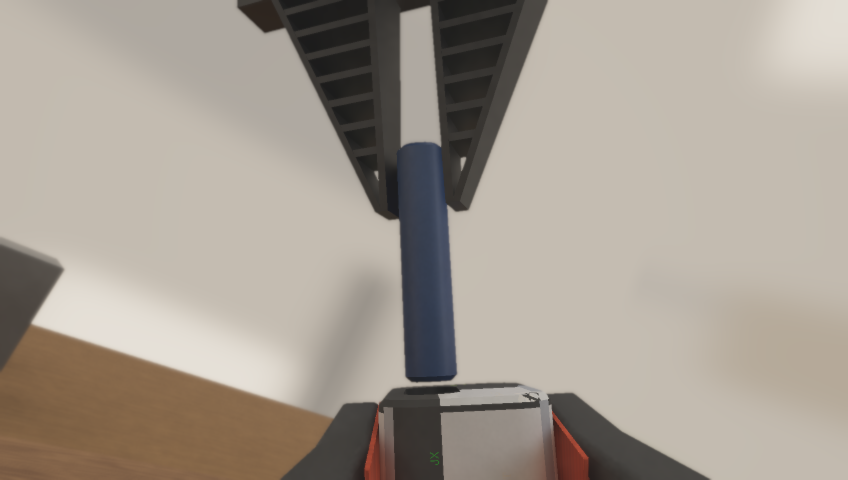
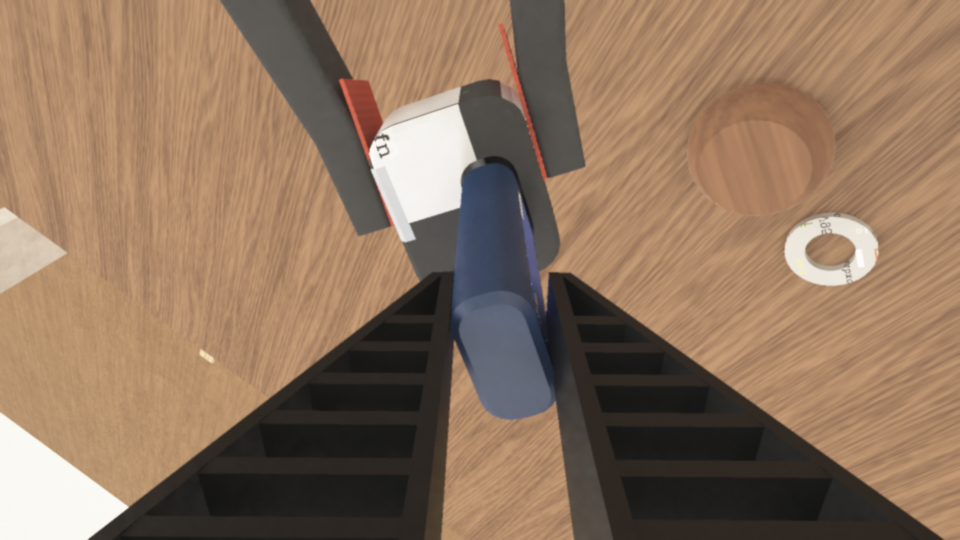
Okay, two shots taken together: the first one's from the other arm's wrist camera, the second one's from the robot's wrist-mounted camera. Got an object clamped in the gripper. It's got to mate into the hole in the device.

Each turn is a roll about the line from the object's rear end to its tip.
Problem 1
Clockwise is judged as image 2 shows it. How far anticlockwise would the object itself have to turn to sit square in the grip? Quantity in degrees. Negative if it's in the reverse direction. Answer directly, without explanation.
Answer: -18.4
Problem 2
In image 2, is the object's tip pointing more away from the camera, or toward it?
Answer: away
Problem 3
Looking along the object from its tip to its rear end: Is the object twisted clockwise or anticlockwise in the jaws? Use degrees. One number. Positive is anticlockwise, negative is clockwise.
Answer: -18.4
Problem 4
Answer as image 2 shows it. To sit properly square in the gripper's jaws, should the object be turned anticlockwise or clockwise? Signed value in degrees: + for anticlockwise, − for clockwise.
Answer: -18.4
